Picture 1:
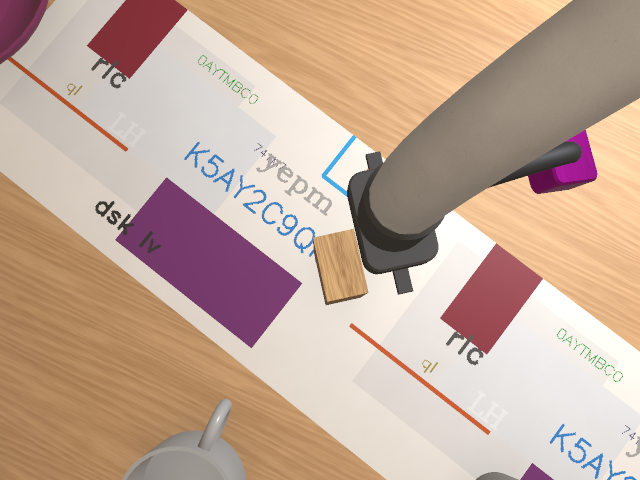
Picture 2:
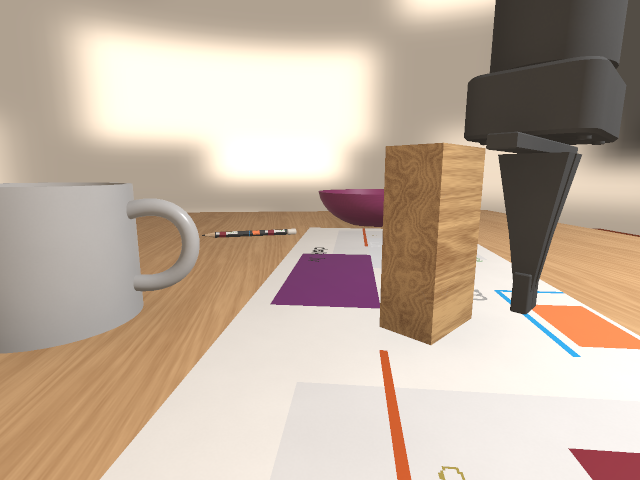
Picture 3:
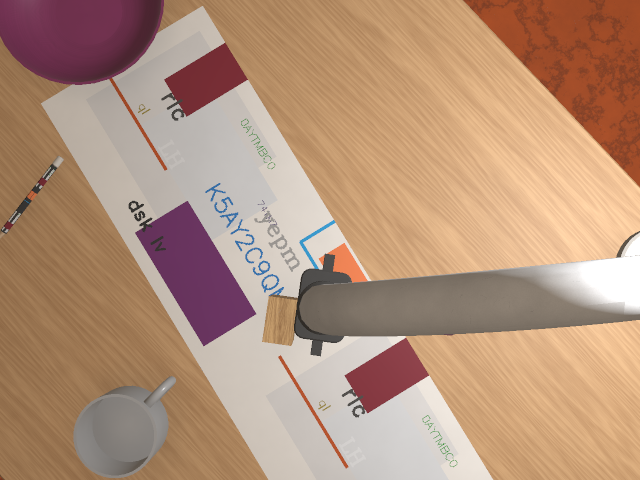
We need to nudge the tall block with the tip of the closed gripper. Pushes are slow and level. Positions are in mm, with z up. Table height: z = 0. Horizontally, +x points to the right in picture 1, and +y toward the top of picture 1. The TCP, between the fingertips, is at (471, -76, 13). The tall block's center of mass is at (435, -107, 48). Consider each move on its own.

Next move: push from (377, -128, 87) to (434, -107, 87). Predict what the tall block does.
It starts to tip over.

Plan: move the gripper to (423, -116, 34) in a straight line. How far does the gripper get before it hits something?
About 15 mm
